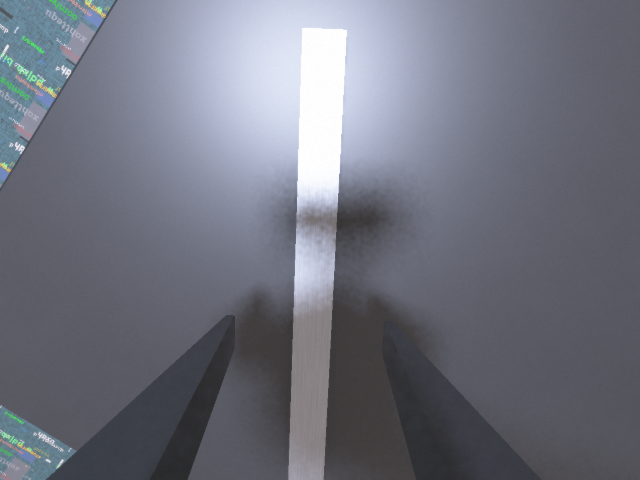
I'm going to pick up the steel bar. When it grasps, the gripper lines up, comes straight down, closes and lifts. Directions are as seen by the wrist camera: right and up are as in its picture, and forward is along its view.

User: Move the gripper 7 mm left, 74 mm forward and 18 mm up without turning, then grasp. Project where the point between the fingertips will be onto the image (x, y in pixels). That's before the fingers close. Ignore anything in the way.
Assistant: (298, 271)

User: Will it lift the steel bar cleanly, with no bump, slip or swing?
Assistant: Yes.
